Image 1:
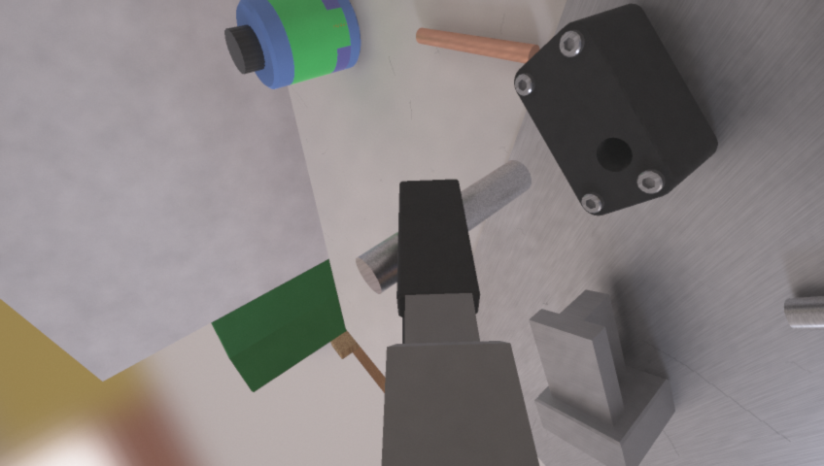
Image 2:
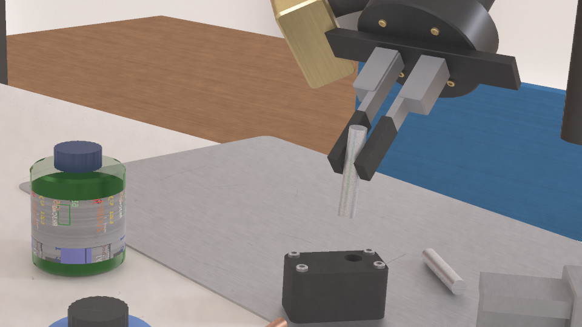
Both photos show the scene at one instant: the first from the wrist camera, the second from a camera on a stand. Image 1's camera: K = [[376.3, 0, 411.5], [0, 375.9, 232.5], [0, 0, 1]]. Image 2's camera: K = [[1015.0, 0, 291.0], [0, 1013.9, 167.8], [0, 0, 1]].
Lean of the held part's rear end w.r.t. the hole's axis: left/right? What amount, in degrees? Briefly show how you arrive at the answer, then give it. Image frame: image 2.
Tip at x=345, y=215
50 mm back along its center line: x=357, y=131
If it were straight, that would be at x=352, y=129
The difference has a component of 5.9 px right
At about 1.83 px/mm, that's 5.9 / 1.83 = 3.2 mm
Its rear end leans asin(3.2 / 50) = 4° that way, so its tip points left
Answer: right, 4°
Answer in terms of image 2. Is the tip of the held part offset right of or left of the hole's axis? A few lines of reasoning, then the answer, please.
Tip at x=345, y=215, hole at x=353, y=257
Gap along the axis ≈ 29.9 mm
Pushed straight in, it lands at x=342, y=264
Its miss has a component of 10.6 px left
Scale that way ≈ 1.74 px/mm
Offset = 10.6 / 1.74 = 6.1 mm
Answer: left
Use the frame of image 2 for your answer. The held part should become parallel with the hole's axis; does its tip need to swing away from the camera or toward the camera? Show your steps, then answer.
If it were straight, the held part would be seen about 70° from end-on
It's seen about 68° from end-on
Its rear end leans 70 - 68 = 2° toward the camera, so its tip points away from the camera
Answer: toward
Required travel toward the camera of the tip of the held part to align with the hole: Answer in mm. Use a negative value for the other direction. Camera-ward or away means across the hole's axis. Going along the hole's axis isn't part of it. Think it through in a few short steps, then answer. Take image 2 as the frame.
Image 2: tip at x=345, y=215, hole at x=353, y=257
Image 1: tip at x=517, y=176, hole at x=613, y=155
Let g be the gap along the axis, d the offset away from image 2's camera, and s the offset to the right in image 2
s ≈ -6.1 mm
In image 2 it looks 23.6 mm out along the axis: 0.93 g + 0.38 d = 23.6
In image 1 it looks 22.3 mm out along the axis: 0.55 g - 0.76 d + 0.36 s = 22.3
Solving: g = 29.7 mm, d = -10.7 mm
Answer: -10.7
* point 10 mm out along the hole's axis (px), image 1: x=595, y=167
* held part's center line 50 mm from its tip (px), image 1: x=375, y=271
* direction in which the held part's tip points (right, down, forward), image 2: [-0.11, 0.93, 0.34]
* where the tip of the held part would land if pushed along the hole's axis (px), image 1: x=576, y=141
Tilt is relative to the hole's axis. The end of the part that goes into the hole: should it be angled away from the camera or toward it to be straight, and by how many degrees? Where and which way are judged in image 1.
Away from the camera, 3°
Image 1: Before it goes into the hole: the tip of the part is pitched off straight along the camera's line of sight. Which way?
Toward the lens
